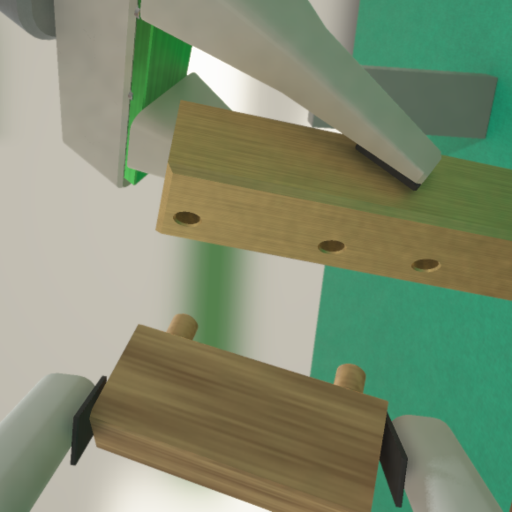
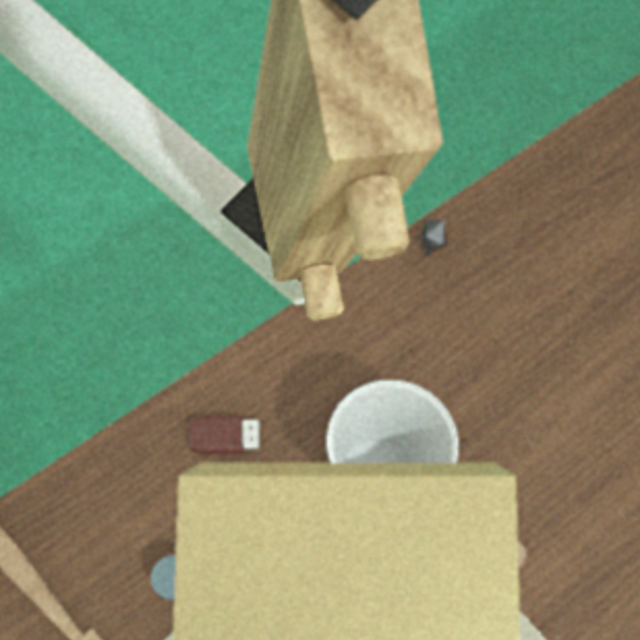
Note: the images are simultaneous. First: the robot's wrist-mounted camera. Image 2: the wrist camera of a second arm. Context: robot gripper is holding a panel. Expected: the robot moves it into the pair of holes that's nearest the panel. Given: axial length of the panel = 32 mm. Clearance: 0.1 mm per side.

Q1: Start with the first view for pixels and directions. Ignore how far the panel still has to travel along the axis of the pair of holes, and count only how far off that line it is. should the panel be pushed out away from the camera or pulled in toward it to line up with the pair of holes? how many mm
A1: pushed out away from the camera, 4.8 mm
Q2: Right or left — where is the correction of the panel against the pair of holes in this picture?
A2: Left
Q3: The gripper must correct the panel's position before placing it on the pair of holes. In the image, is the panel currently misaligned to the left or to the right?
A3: To the right
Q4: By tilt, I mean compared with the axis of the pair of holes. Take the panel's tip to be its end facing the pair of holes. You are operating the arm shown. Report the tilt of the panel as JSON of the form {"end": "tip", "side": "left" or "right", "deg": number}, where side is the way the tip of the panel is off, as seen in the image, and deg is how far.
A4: {"end": "tip", "side": "right", "deg": 13}
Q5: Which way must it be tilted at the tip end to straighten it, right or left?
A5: left
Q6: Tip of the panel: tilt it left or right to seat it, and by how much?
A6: Left by 13°
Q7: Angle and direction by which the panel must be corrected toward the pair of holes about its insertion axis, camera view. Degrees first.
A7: 12° clockwise
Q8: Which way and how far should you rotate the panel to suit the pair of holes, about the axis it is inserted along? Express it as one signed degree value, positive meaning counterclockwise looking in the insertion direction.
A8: -12°
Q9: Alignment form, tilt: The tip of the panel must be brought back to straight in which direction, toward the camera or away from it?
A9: The tip must be brought back 14° toward the camera.
